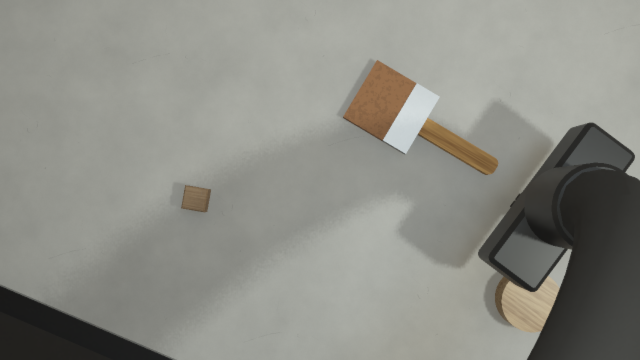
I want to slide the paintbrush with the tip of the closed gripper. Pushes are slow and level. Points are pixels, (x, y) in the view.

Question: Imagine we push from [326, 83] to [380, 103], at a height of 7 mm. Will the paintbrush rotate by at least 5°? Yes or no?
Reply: No
